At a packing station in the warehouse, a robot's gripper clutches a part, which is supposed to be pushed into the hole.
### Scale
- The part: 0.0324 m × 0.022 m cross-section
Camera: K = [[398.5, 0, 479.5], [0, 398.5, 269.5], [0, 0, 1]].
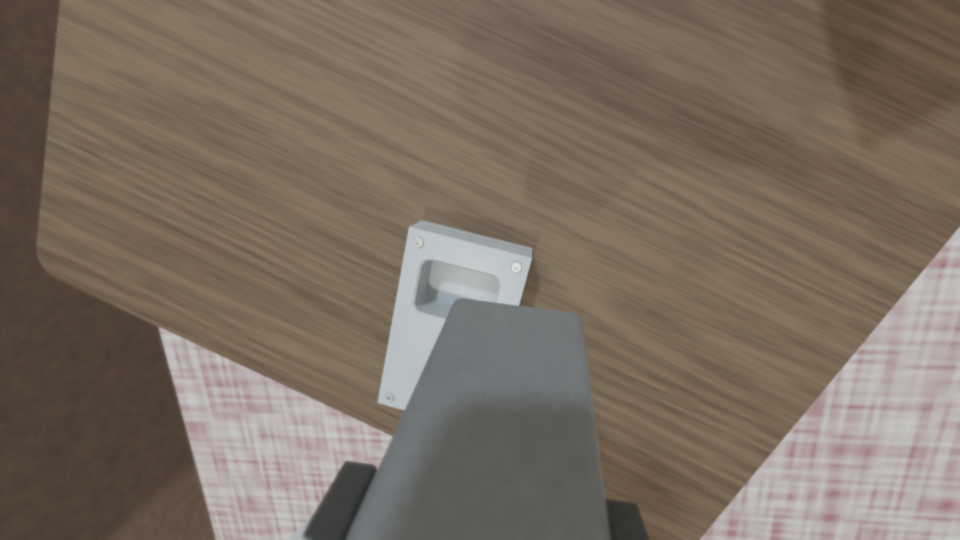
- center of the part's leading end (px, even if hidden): [513, 339]
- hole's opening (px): [455, 295]
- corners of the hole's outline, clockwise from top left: [422, 258], [500, 278], [487, 330], [412, 310]
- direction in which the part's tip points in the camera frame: [0.16, -0.41, 0.90]
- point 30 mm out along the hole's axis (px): [441, 319]
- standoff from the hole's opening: 75.5 mm
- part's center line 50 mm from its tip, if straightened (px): [497, 491]
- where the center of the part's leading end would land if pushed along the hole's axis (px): [520, 266]
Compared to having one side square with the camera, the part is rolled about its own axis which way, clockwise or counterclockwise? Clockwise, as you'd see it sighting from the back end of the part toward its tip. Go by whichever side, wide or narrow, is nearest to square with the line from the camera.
counterclockwise
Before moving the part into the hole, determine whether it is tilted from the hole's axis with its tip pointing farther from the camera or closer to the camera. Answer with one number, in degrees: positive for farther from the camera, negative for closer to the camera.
-10
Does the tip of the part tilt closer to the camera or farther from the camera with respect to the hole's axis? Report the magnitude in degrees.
closer, 10 deg
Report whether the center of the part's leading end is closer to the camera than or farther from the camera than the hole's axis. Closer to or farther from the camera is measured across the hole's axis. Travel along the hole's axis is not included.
closer
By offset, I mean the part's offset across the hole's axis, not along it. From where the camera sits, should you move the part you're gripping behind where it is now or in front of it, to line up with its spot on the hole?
Behind
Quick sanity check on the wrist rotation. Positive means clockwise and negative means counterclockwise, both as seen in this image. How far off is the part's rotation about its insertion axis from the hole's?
-8°
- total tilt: 10 deg
